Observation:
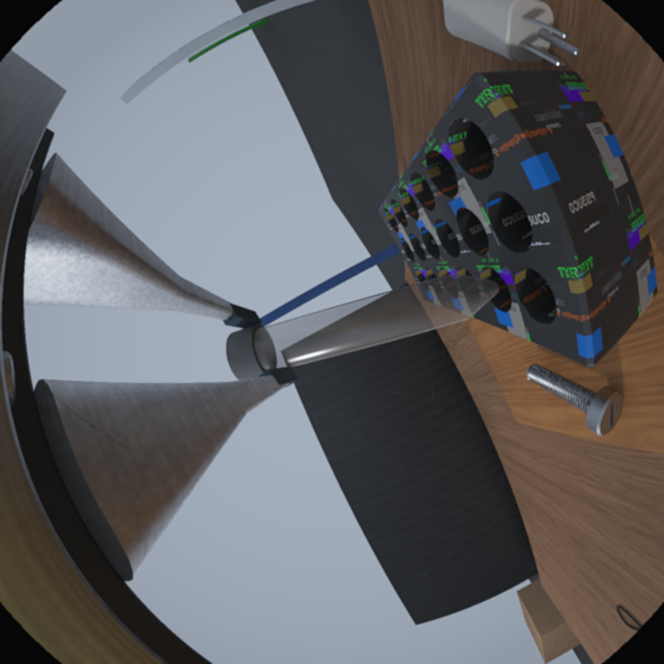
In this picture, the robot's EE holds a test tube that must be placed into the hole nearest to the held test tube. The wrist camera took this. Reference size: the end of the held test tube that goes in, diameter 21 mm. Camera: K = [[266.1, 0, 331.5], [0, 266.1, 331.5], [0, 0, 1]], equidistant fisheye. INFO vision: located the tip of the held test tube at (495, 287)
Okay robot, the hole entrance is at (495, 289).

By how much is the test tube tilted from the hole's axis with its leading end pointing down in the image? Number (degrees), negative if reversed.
13

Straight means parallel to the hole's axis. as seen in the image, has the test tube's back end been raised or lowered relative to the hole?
it's been raised.

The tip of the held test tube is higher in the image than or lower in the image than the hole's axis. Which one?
Higher

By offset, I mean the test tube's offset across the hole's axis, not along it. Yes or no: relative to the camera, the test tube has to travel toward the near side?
No

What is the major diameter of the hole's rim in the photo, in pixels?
51 px

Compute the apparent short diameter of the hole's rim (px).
22 px

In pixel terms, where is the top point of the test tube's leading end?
(494, 281)

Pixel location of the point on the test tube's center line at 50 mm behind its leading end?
(394, 314)

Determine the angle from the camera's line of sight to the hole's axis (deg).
62°

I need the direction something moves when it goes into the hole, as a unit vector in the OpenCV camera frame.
[0.88, -0.47, -0.13]

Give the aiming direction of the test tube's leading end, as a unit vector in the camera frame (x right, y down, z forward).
[0.95, -0.26, -0.16]

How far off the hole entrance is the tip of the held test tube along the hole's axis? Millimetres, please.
2.8 mm

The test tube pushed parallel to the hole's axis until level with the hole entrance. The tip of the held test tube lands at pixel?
(500, 284)
